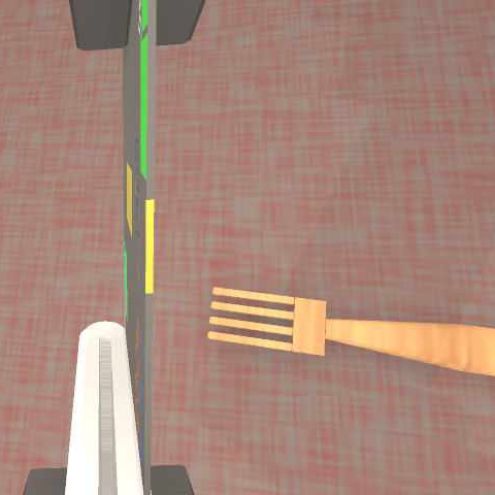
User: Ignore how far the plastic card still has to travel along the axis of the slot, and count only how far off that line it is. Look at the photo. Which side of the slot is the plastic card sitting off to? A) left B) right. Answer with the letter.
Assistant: B
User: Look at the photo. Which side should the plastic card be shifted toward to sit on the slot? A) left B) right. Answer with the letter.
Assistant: A
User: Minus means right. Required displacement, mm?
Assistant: 5.3 mm
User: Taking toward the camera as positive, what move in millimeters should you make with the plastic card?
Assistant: 5.8 mm
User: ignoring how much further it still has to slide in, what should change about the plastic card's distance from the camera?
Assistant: make it closer
